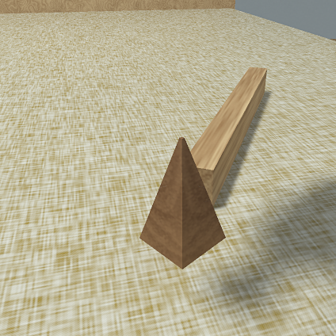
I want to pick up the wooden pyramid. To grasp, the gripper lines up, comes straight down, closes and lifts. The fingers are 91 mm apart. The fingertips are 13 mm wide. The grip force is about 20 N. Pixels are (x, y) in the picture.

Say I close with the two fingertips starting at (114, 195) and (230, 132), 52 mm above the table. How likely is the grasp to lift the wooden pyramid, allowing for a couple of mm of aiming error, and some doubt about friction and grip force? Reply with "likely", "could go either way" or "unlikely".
likely
